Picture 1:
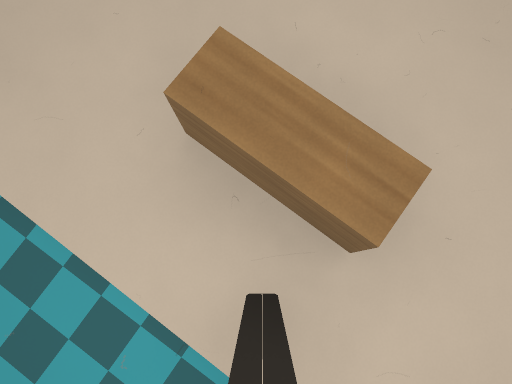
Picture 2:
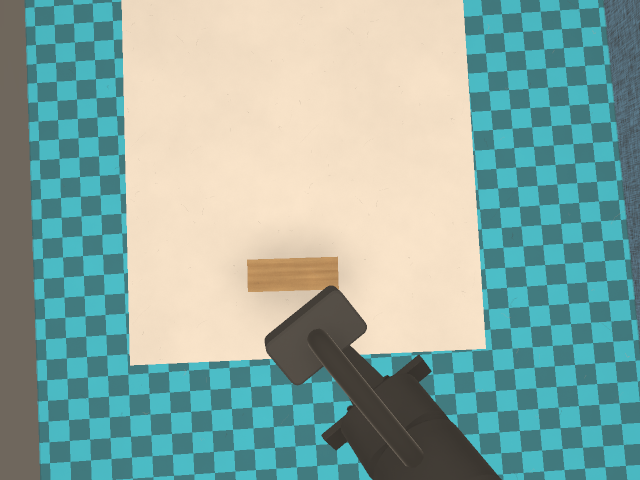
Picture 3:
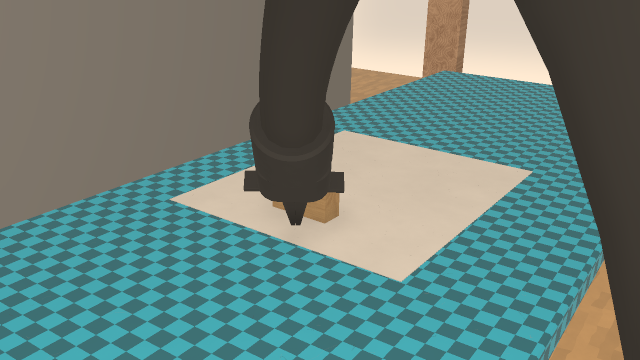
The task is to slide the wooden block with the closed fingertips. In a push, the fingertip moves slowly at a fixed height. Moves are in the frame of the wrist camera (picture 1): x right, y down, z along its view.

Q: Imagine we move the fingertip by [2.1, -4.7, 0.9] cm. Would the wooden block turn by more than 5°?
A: Yes
